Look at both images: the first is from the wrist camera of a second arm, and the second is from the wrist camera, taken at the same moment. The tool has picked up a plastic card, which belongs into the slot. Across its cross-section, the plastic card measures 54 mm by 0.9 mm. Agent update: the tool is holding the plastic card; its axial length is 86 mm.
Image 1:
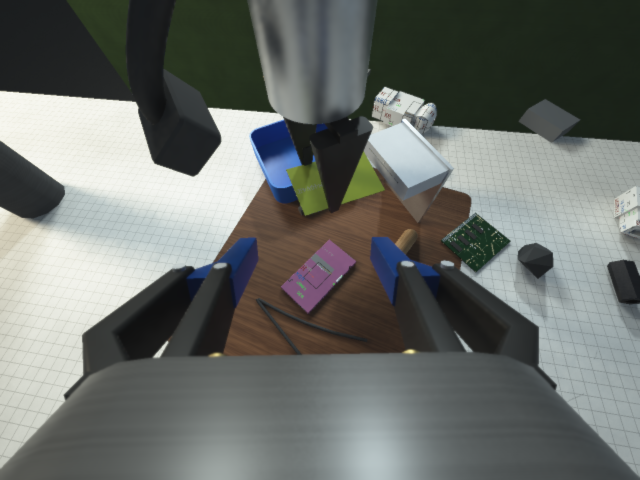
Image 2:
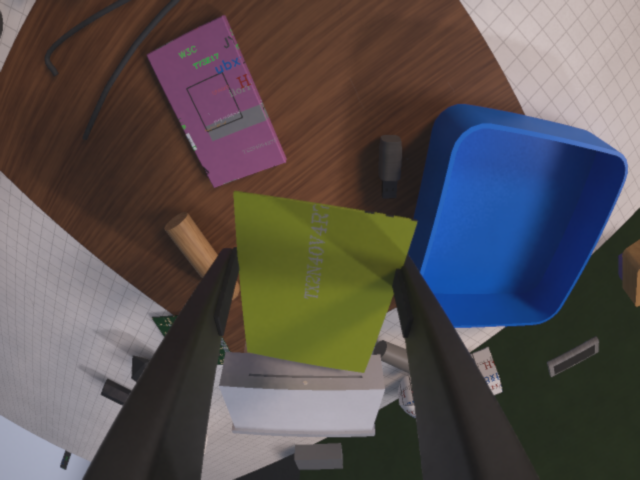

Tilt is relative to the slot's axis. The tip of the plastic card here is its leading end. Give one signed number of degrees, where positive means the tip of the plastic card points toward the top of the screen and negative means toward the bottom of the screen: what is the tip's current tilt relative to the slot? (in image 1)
-5.7

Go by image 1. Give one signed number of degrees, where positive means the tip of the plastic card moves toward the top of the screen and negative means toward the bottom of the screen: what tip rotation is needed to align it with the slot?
5.7

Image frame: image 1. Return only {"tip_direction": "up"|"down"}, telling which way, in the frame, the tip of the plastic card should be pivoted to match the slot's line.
{"tip_direction": "up"}

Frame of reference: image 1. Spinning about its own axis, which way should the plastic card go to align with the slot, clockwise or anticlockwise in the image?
It should go anticlockwise.

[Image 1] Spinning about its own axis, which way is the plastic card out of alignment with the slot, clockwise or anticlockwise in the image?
It's out clockwise.

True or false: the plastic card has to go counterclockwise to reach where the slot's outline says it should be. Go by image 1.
True.

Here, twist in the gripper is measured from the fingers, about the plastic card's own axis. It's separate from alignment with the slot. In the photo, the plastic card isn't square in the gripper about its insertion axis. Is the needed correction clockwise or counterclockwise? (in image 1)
Counterclockwise

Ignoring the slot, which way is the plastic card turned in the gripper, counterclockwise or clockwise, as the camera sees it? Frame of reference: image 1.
It's turned clockwise in the gripper.
